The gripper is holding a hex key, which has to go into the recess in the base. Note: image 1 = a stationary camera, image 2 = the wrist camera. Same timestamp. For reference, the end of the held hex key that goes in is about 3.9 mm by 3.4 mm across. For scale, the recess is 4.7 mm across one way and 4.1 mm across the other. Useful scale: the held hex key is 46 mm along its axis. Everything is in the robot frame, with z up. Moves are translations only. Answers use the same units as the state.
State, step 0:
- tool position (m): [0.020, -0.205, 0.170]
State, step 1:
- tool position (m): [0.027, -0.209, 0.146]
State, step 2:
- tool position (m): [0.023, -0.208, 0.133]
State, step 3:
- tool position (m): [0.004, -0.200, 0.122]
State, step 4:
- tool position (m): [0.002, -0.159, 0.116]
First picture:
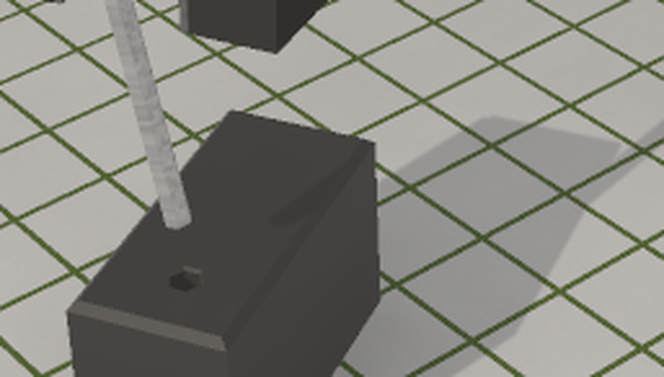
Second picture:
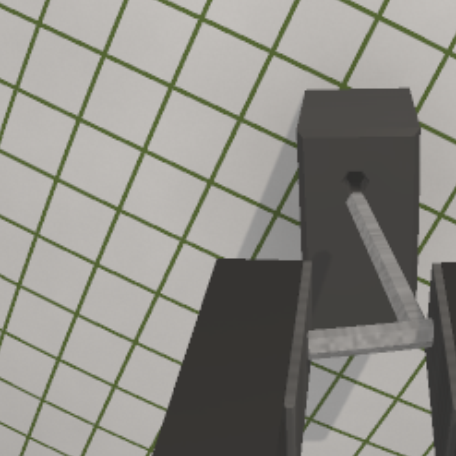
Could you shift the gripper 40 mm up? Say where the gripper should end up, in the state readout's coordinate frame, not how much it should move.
[0.002, -0.159, 0.156]
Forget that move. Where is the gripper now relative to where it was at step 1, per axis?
[-0.025, 0.050, -0.030]
